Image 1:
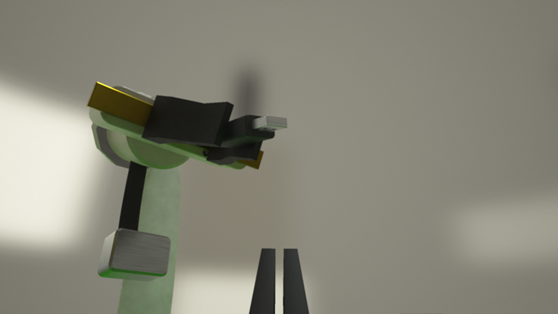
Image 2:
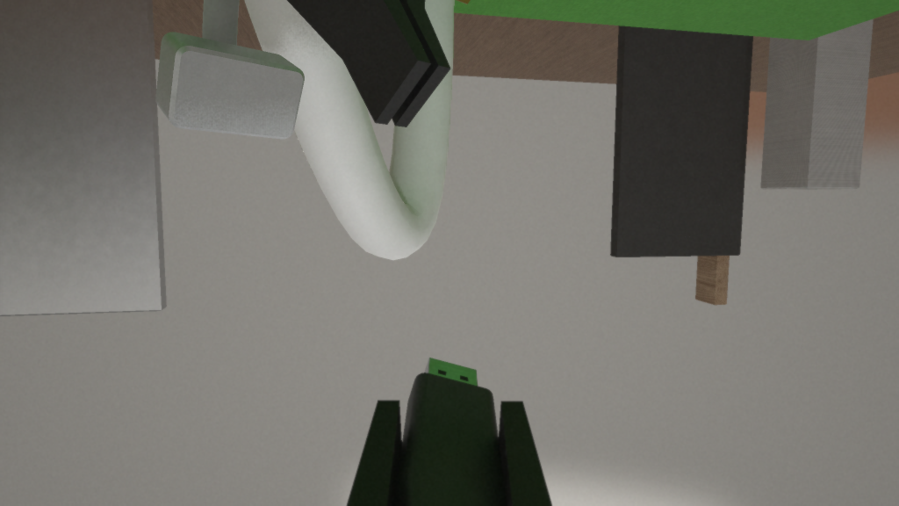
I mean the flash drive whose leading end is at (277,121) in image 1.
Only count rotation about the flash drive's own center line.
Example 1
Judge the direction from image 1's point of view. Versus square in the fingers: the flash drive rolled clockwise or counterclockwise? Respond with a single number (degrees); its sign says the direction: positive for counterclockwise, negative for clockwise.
16
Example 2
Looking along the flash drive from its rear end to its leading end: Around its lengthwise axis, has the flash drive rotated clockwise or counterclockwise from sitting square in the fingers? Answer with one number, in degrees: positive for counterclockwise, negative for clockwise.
-16
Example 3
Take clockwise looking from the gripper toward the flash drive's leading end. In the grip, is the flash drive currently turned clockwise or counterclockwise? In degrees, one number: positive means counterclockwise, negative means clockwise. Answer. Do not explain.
-16
